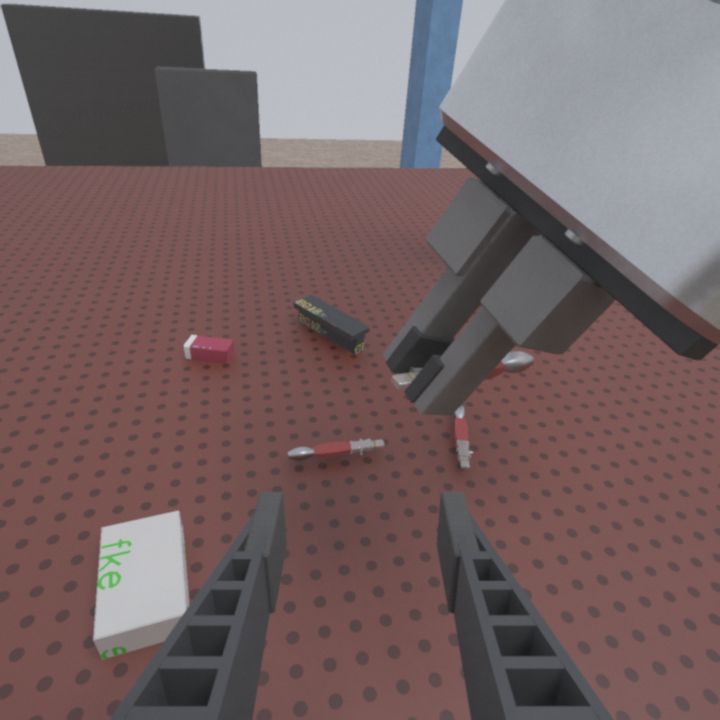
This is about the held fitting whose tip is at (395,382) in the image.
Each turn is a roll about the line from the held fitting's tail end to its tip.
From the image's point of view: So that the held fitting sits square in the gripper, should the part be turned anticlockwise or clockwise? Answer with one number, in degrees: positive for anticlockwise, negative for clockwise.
-12

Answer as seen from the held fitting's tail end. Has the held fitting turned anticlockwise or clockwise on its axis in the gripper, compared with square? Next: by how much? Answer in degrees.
clockwise, 12 deg

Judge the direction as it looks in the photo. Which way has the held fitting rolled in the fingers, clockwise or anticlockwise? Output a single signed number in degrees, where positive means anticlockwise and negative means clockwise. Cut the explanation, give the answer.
12

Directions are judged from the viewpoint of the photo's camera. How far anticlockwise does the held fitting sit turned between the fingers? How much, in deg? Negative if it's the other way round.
12
